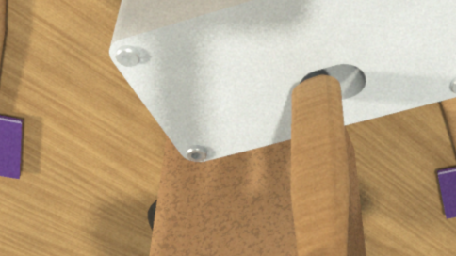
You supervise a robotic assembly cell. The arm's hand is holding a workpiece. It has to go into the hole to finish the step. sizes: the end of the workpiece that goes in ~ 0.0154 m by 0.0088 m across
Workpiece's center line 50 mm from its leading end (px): (320, 194)
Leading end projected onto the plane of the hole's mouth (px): (315, 82)
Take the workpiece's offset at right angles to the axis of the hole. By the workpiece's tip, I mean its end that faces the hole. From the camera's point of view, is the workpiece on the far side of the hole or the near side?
The near side
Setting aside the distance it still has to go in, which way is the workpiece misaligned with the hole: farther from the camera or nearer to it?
Nearer
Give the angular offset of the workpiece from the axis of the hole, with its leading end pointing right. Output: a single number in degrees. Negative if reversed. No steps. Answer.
1
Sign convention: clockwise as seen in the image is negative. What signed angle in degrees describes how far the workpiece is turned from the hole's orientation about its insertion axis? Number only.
3
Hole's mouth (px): (332, 84)
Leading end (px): (316, 84)
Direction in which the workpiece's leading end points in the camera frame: [-0.04, -0.64, 0.77]
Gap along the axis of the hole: 0.9 mm
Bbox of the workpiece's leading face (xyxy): [301, 75, 330, 93]
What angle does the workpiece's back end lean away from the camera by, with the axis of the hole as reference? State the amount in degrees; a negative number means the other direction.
-9
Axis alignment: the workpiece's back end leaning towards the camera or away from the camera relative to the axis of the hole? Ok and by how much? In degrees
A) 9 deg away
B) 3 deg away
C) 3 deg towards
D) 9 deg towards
D
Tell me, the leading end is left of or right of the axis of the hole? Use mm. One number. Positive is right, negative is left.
-5.1
